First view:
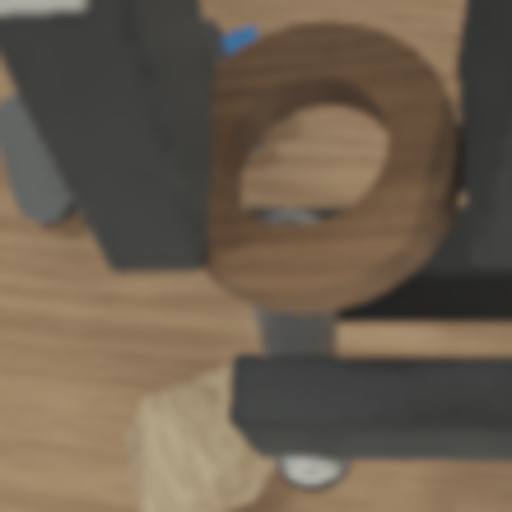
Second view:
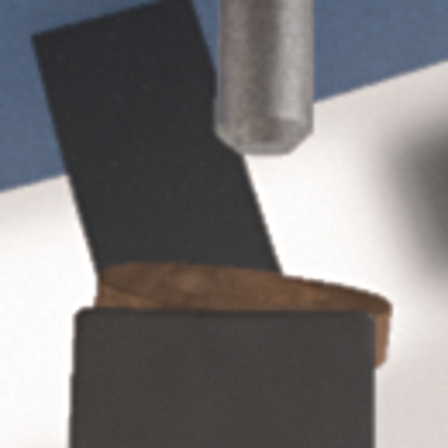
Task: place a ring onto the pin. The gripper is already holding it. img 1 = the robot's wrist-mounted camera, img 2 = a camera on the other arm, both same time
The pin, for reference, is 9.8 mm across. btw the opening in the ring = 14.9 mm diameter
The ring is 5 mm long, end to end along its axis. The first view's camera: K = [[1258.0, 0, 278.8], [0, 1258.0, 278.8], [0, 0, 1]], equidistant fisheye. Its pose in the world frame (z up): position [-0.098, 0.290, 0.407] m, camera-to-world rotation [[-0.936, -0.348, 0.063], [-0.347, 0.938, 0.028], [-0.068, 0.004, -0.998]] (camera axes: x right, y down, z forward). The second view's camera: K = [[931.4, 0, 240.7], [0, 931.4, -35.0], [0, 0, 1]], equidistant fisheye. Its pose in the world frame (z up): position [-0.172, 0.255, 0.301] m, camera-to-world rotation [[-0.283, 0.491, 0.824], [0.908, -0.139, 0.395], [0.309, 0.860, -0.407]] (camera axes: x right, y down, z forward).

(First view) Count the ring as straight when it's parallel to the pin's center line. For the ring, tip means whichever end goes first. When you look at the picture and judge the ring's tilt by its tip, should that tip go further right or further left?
The tip should go further left.

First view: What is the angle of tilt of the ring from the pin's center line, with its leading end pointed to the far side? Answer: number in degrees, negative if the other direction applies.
-7

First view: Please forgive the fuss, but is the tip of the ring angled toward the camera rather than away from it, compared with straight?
Yes

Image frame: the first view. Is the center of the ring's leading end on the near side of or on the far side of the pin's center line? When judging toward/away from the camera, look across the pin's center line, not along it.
Far side

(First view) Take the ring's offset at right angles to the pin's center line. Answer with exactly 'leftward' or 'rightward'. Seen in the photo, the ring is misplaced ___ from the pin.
rightward
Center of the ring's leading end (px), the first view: (319, 176)
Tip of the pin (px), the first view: (287, 245)
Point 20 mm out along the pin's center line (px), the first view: (276, 164)
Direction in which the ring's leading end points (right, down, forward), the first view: [0.28, 0.41, 0.87]
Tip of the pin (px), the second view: (264, 150)
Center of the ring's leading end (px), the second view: (245, 287)
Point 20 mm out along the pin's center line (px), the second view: (262, 354)
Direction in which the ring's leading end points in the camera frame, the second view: [0.10, -0.98, 0.19]
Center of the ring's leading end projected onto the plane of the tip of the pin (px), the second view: (247, 141)
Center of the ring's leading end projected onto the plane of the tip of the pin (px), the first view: (321, 231)

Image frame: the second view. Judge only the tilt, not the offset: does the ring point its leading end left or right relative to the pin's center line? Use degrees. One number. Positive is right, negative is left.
5

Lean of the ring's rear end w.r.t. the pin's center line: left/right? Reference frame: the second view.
Left
